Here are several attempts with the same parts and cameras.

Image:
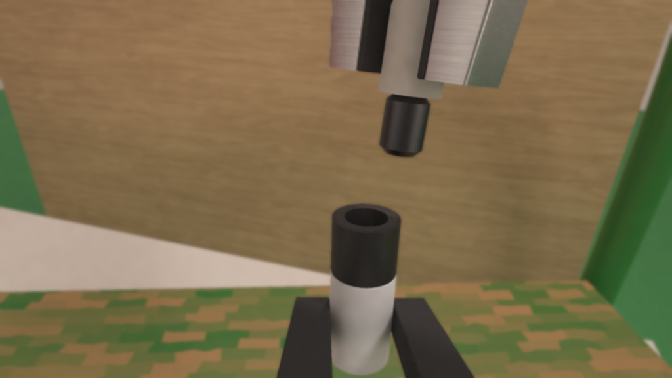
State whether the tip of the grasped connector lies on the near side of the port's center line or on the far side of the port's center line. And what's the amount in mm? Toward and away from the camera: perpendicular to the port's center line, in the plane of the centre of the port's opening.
3.4 mm to the far side

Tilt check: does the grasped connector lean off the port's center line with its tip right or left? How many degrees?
5 degrees left

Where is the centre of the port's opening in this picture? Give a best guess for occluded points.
(366, 217)

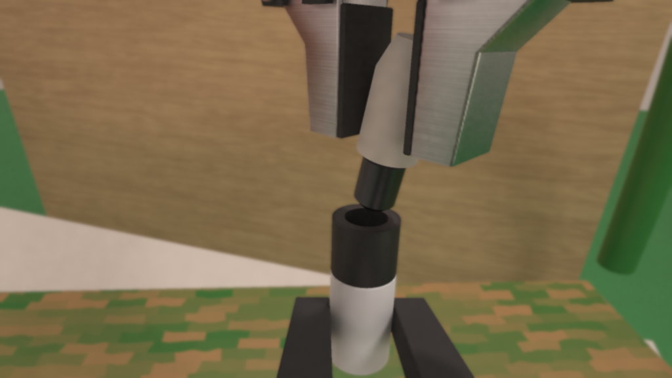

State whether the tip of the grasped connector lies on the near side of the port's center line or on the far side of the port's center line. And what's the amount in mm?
0.7 mm to the far side

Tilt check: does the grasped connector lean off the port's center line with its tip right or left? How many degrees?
10 degrees left

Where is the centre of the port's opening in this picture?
(366, 217)

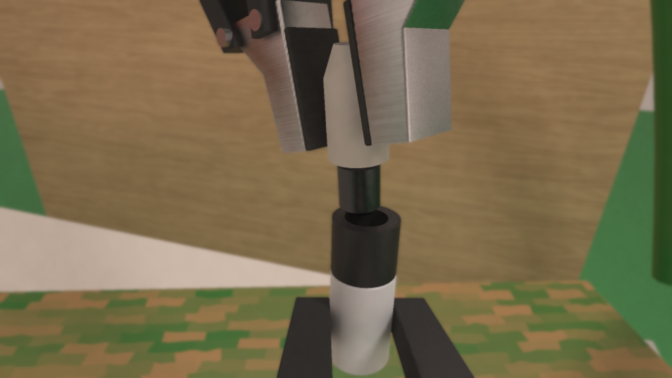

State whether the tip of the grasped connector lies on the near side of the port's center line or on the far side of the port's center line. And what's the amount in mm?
1.2 mm to the far side

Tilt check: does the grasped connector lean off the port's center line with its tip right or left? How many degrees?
4 degrees right

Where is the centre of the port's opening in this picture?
(366, 217)

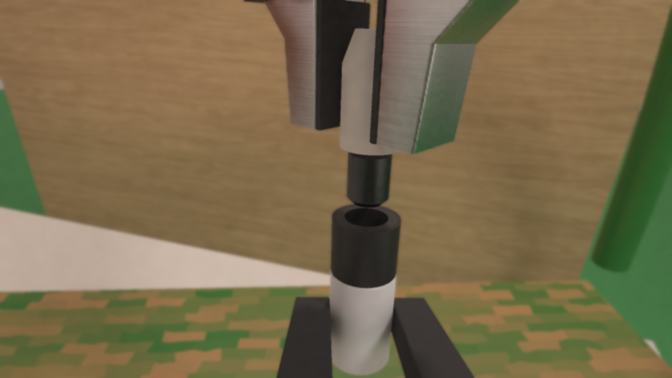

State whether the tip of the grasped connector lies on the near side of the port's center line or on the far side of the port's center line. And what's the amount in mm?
0.0 mm

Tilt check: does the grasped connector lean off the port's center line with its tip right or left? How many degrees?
0 degrees

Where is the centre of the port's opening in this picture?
(366, 217)

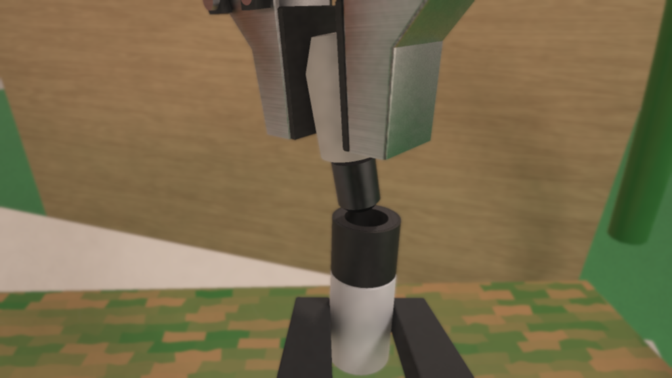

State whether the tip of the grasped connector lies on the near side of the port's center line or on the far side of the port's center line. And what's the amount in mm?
1.9 mm to the near side

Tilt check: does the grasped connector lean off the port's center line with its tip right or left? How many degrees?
10 degrees right

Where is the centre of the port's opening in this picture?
(366, 217)

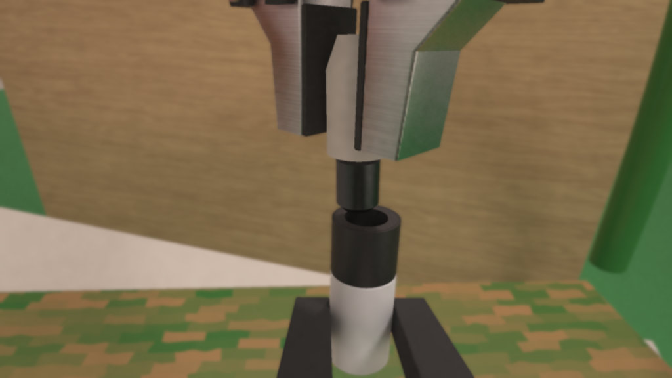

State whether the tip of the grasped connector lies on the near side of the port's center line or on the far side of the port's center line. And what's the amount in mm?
0.9 mm to the near side

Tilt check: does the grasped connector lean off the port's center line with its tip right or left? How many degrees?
2 degrees right

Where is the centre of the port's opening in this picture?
(366, 217)

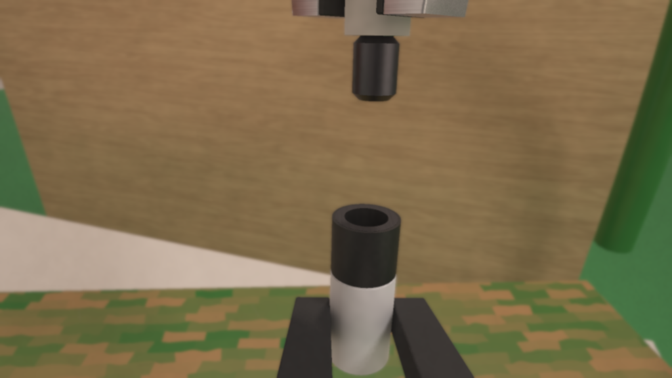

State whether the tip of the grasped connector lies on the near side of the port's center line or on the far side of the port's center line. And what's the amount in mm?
4.2 mm to the far side

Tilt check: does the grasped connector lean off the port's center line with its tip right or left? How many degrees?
1 degree right

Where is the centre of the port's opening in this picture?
(366, 217)

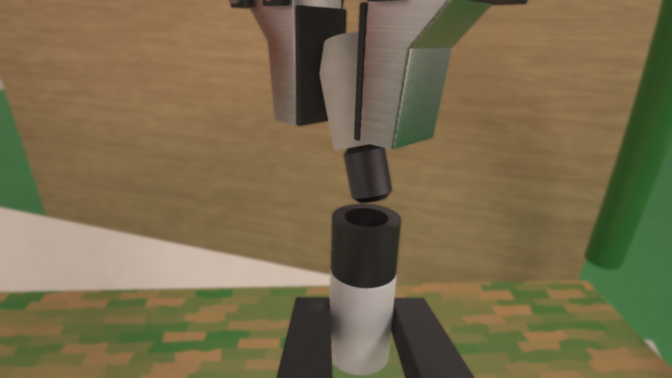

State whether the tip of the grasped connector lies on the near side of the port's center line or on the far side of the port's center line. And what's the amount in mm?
1.8 mm to the far side

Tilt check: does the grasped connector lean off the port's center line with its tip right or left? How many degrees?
14 degrees right

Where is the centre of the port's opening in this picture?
(366, 217)
